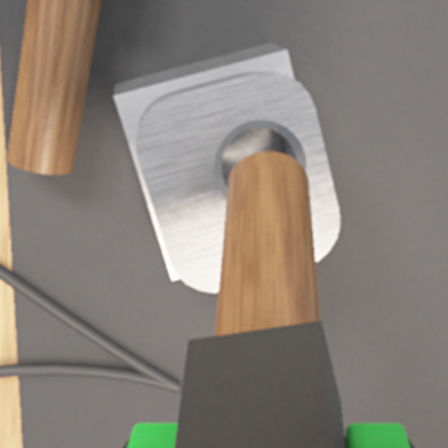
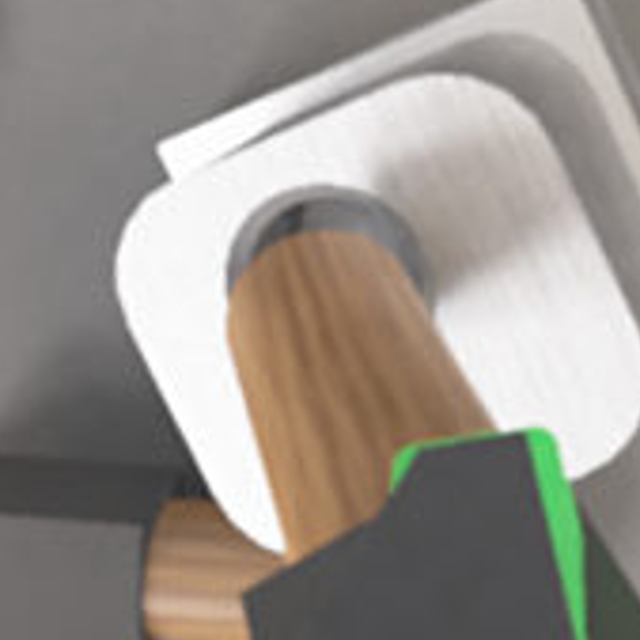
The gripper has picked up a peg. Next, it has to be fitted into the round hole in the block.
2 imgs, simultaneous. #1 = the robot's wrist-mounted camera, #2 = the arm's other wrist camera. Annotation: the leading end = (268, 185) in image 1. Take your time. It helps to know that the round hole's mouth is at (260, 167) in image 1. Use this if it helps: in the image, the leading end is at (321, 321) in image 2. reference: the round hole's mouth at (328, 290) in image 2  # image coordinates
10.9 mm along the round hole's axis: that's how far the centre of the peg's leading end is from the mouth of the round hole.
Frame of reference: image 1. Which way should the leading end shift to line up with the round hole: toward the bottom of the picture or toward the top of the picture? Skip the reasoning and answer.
Up
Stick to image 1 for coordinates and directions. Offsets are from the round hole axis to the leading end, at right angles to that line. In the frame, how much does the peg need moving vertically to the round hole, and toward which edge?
3 mm, toward the top edge
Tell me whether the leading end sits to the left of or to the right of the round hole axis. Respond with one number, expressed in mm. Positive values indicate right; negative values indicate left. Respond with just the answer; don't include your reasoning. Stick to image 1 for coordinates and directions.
0
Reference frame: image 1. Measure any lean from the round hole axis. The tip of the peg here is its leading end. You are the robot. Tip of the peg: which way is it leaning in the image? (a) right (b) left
a
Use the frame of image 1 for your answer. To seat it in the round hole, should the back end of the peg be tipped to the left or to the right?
right
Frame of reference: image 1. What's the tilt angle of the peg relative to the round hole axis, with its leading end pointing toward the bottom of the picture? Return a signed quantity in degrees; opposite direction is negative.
-26
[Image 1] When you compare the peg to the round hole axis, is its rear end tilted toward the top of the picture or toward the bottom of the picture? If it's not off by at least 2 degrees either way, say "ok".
Down
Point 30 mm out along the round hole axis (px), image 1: (285, 189)
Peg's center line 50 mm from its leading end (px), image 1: (268, 359)
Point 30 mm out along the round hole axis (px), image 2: (223, 395)
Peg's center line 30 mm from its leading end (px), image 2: (384, 466)
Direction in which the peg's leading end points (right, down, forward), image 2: [-0.30, -0.29, 0.91]
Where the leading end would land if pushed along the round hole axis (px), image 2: (353, 287)
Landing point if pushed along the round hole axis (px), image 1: (260, 178)
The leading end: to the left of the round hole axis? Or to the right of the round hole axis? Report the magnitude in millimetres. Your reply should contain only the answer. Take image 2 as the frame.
Right, 3 mm
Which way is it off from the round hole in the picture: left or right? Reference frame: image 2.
Right
